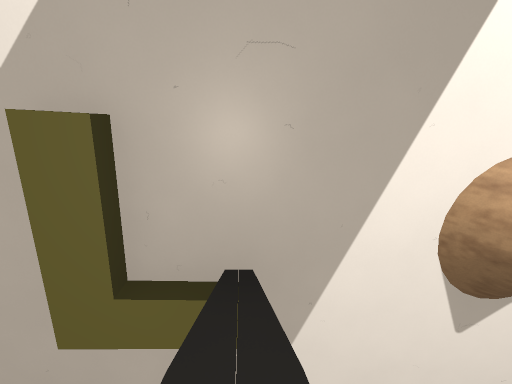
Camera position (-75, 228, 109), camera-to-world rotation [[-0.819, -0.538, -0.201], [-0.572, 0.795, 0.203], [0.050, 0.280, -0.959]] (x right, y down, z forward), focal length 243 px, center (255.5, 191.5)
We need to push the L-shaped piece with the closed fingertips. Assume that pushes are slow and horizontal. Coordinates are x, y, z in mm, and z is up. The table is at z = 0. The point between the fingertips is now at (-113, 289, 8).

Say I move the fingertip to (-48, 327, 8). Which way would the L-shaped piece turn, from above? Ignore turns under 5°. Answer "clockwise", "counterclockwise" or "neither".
neither

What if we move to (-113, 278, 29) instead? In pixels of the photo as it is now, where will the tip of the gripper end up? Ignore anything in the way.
(253, 288)

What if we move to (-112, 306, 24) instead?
(213, 325)

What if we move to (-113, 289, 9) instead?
(238, 277)

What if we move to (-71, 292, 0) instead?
(161, 229)
